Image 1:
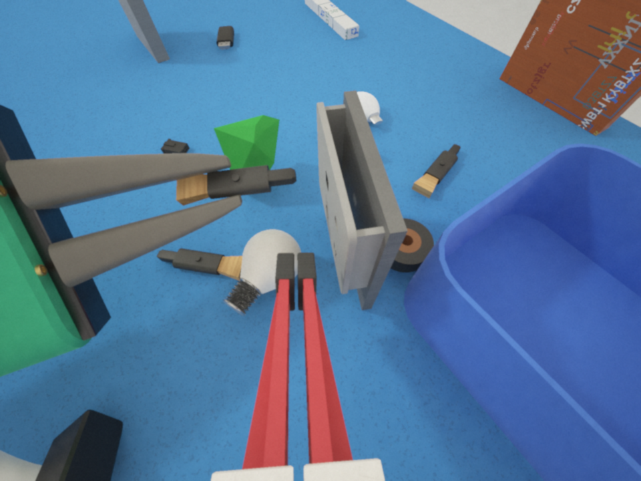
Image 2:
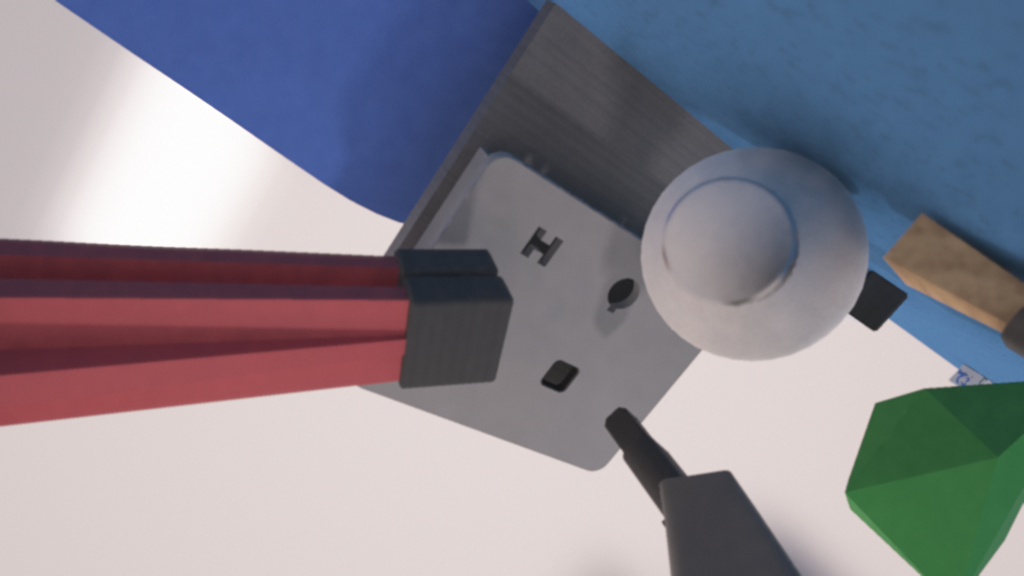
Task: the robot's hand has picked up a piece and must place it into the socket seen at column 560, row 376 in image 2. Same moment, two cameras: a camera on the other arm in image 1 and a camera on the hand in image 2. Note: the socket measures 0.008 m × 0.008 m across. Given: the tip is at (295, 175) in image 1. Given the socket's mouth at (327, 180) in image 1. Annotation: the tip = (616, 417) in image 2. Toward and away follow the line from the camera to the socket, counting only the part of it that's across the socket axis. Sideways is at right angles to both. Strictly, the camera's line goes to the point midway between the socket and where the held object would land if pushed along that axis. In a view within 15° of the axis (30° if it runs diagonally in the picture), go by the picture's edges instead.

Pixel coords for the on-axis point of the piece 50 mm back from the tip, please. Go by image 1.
(205, 186)
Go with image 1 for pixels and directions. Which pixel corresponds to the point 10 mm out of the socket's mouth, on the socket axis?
(308, 183)
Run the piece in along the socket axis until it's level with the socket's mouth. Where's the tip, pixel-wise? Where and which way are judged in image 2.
(592, 380)
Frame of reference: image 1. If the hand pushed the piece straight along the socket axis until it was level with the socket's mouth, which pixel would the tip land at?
(324, 171)
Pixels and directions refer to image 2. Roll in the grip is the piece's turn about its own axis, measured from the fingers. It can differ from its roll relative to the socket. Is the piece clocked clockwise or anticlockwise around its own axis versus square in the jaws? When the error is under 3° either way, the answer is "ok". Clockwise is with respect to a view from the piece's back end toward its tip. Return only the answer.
anticlockwise
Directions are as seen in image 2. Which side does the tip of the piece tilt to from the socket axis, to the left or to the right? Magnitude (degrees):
left, 3°
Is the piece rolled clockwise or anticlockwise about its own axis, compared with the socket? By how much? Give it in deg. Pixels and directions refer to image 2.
clockwise, 14°
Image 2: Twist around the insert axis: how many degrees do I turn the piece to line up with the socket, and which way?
14°, counterclockwise
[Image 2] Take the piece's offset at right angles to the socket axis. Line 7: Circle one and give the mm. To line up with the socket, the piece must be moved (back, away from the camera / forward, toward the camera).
Forward, toward the camera, 7 mm
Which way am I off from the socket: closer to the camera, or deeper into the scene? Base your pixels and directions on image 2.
Deeper into the scene.
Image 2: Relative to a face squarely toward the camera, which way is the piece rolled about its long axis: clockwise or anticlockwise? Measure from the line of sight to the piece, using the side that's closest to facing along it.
anticlockwise
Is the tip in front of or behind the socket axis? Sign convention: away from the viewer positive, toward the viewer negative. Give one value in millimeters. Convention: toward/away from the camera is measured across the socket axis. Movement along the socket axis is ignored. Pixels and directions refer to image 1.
9
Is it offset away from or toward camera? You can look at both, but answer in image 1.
Away
